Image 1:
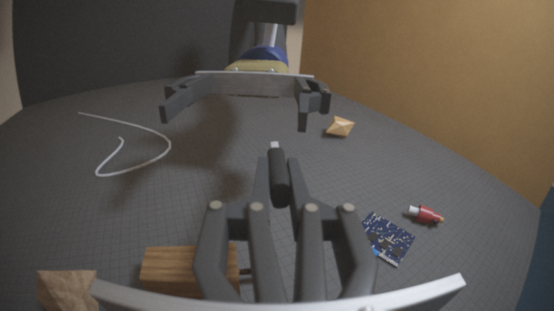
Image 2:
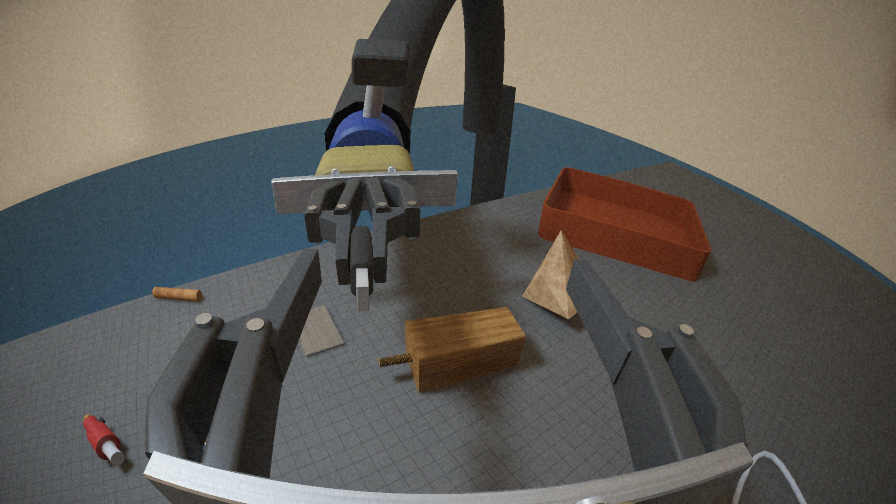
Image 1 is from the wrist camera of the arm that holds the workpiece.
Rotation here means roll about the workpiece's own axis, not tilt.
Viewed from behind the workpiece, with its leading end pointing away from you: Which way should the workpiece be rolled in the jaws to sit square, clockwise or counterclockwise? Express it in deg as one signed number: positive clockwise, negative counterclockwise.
4
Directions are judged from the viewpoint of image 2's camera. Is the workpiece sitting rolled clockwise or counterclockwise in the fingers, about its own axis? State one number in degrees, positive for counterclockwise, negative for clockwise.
-4
